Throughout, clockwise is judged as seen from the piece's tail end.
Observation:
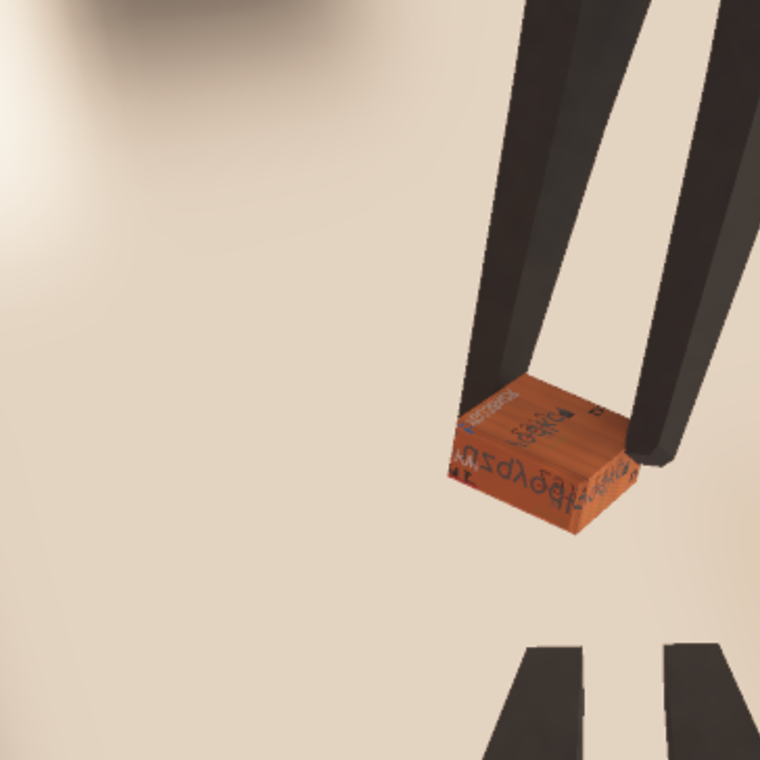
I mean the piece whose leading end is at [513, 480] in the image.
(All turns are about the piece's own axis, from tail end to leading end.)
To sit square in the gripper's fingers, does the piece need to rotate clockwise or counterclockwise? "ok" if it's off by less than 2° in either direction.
clockwise
